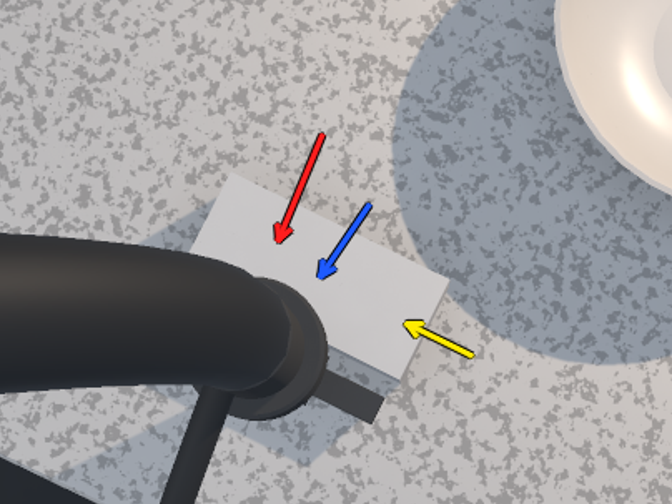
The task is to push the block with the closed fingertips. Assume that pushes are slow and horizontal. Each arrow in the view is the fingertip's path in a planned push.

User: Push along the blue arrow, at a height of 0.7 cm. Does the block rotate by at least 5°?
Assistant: No.
